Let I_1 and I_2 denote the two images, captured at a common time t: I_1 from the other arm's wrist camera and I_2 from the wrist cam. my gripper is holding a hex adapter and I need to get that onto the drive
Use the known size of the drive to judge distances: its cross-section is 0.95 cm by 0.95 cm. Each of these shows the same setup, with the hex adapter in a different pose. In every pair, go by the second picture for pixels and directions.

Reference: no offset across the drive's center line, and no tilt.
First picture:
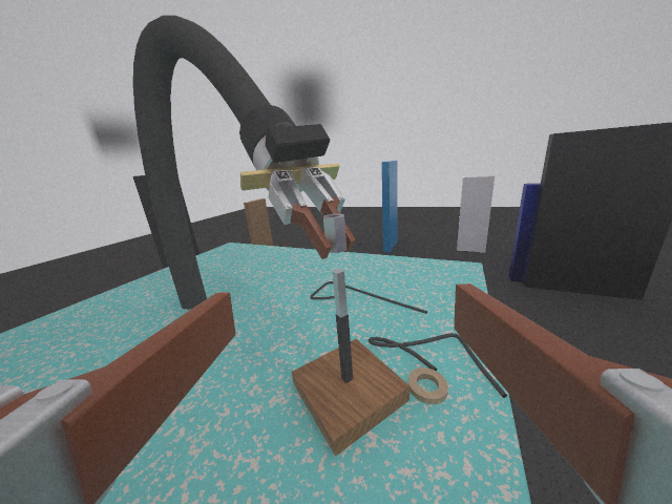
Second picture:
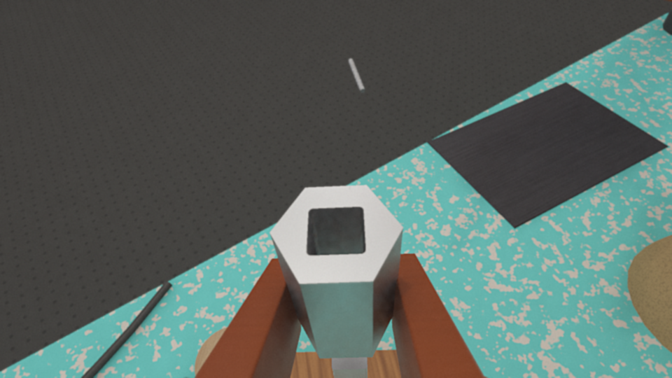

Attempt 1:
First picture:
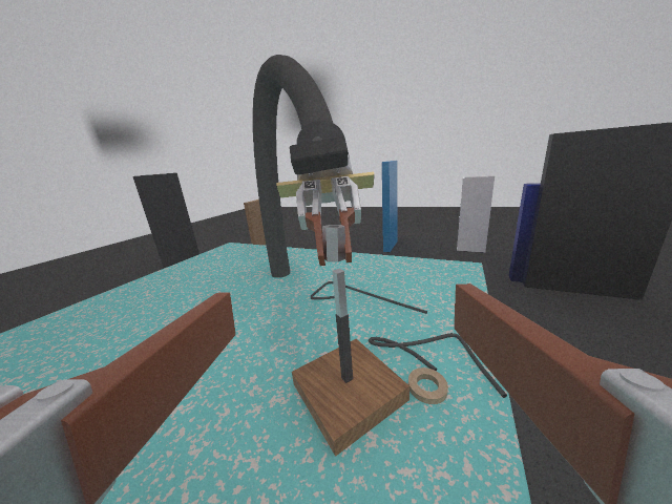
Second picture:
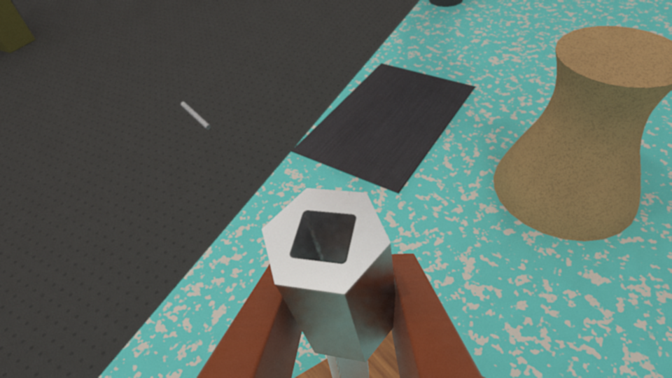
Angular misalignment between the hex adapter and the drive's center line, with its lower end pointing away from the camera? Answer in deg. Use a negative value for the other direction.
3.6
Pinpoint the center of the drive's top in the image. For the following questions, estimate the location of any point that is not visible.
(341, 325)
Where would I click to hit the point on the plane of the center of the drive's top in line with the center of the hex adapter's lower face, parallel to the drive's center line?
(352, 337)
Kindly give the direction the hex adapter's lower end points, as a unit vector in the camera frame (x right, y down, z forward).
[0.15, 0.63, 0.76]

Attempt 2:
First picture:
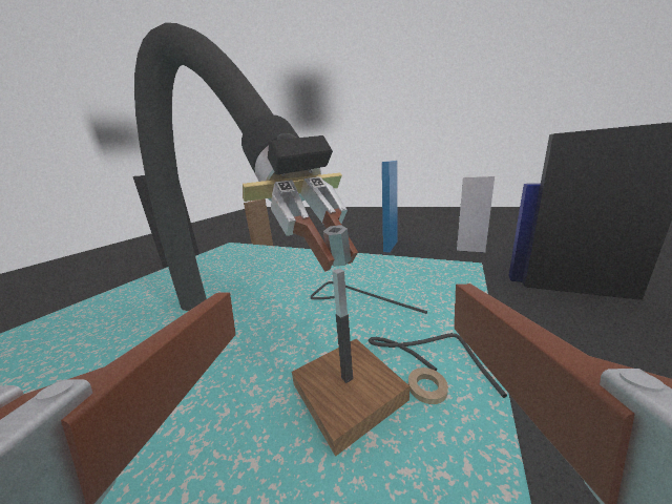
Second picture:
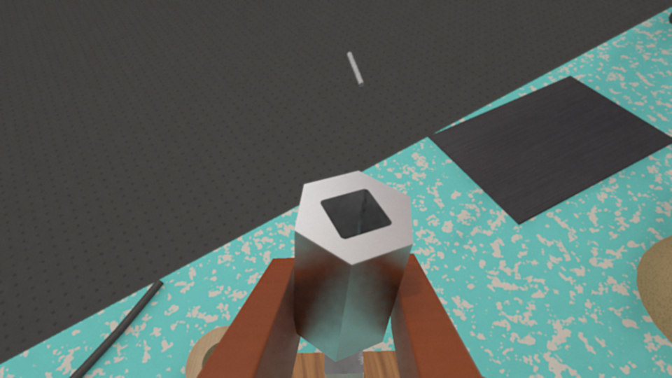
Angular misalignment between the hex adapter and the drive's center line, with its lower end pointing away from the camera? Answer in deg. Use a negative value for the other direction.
-5.4
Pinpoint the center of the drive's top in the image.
(343, 353)
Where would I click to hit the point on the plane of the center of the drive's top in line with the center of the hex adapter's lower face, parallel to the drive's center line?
(342, 335)
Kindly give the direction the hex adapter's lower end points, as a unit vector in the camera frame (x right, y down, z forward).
[-0.08, 0.73, 0.68]

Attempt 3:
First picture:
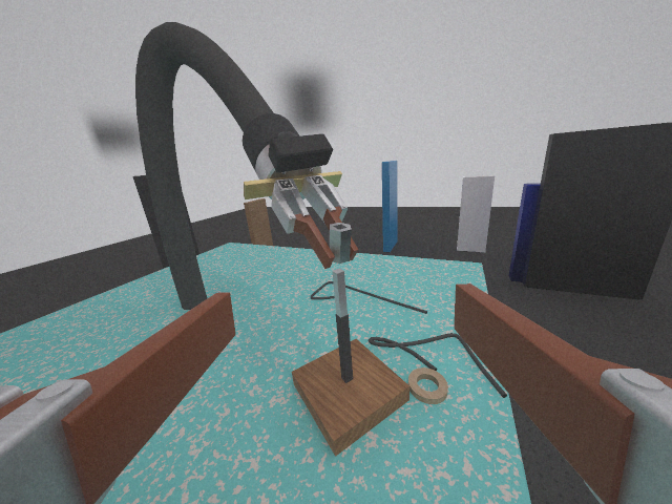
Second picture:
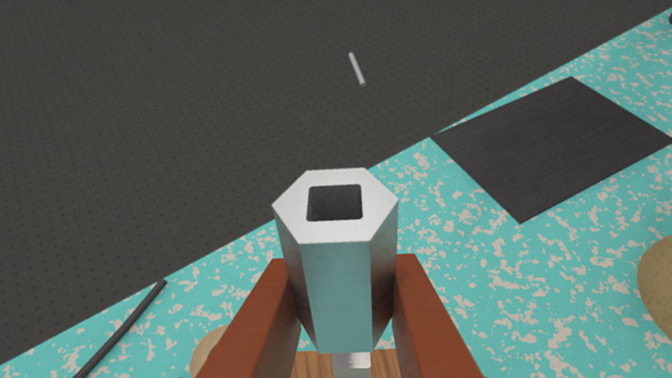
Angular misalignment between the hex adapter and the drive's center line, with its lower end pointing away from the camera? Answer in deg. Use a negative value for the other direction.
-10.3
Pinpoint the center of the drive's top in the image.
(350, 348)
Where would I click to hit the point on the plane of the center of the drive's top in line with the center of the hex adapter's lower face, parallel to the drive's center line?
(348, 338)
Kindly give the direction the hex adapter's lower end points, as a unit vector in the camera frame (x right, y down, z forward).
[0.07, 0.78, 0.63]
